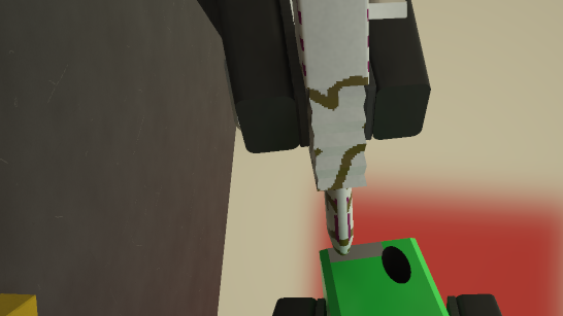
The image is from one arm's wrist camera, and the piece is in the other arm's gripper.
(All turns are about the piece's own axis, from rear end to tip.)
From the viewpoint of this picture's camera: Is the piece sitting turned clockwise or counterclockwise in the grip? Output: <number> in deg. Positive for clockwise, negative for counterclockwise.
0
